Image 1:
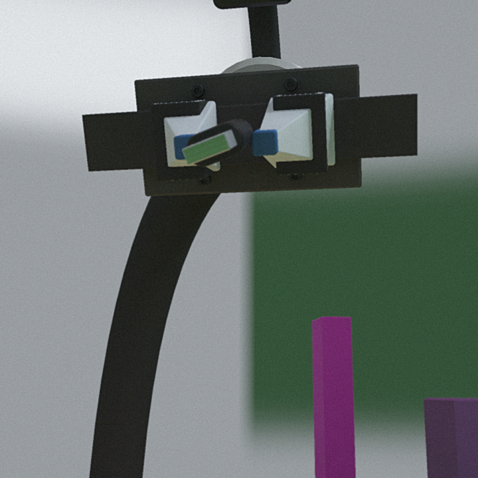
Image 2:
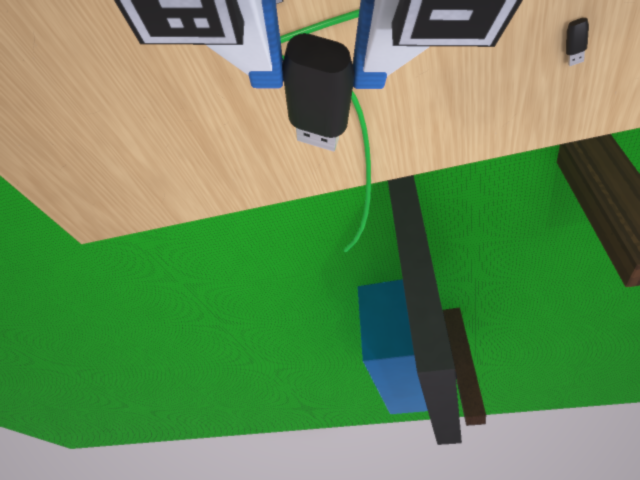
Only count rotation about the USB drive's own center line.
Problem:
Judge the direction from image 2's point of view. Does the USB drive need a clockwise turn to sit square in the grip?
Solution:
No
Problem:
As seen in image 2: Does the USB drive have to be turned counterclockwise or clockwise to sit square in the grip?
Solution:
Counterclockwise
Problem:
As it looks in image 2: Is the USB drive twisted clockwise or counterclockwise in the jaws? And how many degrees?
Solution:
Clockwise, 18 degrees
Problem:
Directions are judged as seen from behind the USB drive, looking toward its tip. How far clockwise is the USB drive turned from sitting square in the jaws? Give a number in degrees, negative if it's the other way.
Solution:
18
